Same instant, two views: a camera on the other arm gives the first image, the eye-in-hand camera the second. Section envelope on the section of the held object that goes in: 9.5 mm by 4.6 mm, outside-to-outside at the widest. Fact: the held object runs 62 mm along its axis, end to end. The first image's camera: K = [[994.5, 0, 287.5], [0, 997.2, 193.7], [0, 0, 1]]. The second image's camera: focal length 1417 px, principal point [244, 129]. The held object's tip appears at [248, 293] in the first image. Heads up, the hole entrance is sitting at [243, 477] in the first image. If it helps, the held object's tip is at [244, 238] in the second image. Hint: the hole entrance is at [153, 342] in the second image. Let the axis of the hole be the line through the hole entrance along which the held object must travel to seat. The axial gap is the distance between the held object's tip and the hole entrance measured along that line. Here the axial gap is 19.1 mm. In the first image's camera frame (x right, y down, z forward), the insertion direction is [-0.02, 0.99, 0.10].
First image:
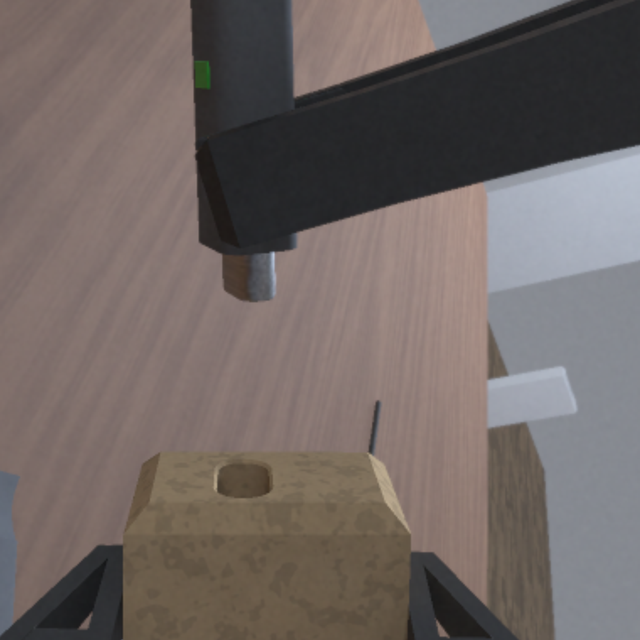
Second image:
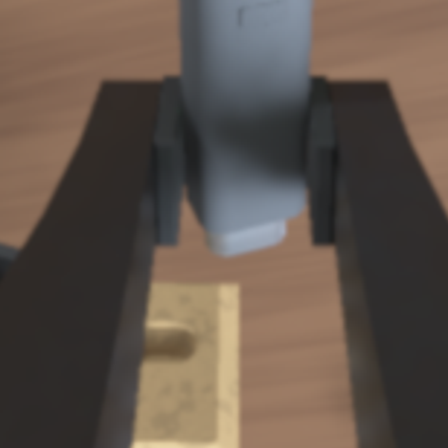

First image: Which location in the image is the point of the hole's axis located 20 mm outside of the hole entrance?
[246, 304]
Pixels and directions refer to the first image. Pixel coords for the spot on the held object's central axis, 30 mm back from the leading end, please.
[241, 45]
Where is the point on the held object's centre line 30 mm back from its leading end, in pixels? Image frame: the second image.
[244, 23]
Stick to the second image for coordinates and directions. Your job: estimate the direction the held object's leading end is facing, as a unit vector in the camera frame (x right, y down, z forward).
[0.00, 0.79, 0.62]
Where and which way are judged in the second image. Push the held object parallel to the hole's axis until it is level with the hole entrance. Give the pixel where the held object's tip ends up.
[239, 346]
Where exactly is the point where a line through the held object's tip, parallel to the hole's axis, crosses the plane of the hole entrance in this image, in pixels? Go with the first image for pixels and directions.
[246, 444]
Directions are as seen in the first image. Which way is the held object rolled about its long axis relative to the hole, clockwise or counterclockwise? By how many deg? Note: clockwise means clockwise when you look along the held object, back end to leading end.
counterclockwise, 21°
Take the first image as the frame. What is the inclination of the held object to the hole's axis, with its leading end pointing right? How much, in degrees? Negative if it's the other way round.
3
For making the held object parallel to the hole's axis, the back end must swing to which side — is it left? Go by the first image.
no
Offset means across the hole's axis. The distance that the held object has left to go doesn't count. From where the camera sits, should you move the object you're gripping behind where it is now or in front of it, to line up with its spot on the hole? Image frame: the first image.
In front
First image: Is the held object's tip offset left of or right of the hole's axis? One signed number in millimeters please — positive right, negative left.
0.3
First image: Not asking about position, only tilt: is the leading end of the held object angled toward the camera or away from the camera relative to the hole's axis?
away
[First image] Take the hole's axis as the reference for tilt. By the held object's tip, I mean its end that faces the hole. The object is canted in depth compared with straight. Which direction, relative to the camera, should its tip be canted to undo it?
Toward the camera
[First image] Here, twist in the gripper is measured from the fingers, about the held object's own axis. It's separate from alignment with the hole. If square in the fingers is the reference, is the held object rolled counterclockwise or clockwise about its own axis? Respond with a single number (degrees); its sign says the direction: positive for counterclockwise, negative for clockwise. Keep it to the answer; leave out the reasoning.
21
